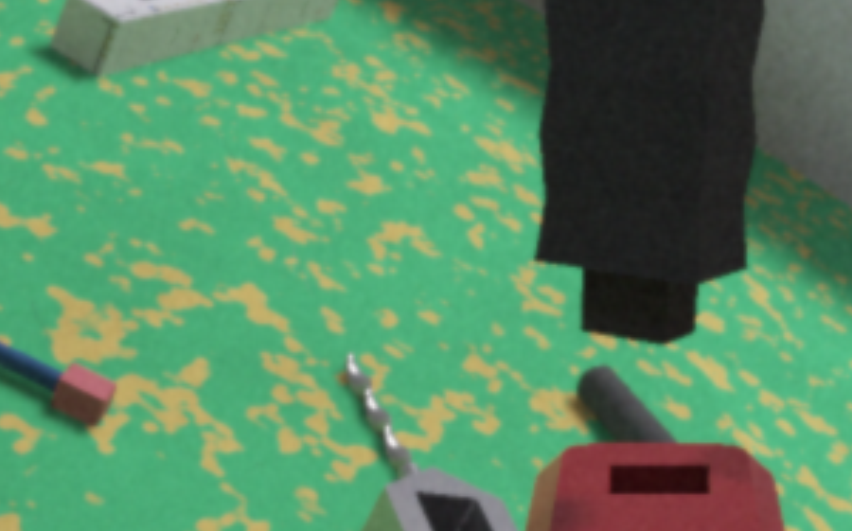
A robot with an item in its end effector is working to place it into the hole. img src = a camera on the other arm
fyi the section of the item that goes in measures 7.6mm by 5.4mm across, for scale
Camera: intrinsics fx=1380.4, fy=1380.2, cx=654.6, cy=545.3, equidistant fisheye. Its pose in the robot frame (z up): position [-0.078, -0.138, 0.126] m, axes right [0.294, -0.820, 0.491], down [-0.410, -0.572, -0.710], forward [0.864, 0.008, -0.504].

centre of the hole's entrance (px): (659, 478)
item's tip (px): (638, 332)
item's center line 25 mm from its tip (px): (654, 19)
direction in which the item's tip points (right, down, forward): [-0.05, 0.93, 0.37]
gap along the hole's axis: 12.1 mm
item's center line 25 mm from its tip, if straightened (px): (636, 20)
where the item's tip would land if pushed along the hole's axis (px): (638, 471)
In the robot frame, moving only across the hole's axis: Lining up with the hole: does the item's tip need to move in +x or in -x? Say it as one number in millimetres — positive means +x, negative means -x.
-0.9
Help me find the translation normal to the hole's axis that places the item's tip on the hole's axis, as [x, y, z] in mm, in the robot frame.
[-0.9, -1.8, 1.0]
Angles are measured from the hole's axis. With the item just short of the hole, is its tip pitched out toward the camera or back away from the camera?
Out toward the camera
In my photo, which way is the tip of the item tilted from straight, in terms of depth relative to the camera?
Toward the camera
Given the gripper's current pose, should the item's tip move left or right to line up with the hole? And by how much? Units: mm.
right, 1.7 mm
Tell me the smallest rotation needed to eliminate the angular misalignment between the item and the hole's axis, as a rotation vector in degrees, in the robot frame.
[-2, -4, 2]
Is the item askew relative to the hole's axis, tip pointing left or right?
left
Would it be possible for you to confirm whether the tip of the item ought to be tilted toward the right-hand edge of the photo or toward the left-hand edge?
It ought to be tilted toward the right-hand edge.
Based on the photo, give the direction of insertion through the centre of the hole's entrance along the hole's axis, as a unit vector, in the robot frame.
[0.01, -0.51, -0.86]
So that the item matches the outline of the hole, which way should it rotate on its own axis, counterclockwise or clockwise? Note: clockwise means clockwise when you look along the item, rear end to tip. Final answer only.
counterclockwise
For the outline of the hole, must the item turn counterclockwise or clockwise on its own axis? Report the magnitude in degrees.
counterclockwise, 27°
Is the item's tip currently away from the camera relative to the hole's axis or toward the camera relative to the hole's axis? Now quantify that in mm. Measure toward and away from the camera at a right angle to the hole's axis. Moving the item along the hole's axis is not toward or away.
away, 1.4 mm
